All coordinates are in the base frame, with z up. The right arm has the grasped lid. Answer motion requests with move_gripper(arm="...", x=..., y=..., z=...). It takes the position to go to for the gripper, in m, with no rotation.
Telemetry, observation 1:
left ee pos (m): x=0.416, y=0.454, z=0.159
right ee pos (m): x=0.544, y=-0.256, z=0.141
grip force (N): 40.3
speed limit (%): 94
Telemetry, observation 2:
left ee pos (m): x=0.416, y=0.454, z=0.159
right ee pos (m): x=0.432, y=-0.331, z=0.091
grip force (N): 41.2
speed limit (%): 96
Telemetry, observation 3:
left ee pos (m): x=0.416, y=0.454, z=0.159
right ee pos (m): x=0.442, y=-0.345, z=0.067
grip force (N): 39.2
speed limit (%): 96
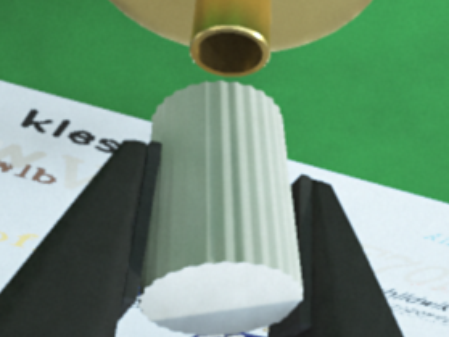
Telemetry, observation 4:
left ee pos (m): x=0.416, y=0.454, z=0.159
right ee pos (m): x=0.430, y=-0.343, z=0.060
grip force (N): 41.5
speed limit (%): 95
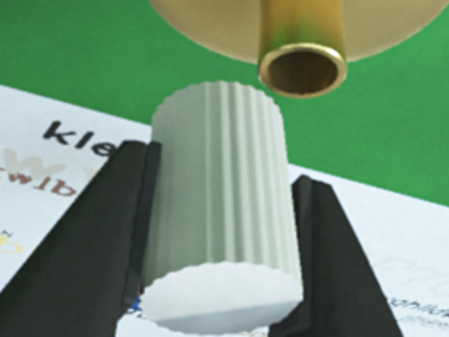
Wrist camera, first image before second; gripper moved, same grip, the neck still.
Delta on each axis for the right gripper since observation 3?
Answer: x=-0.012, y=0.002, z=-0.007
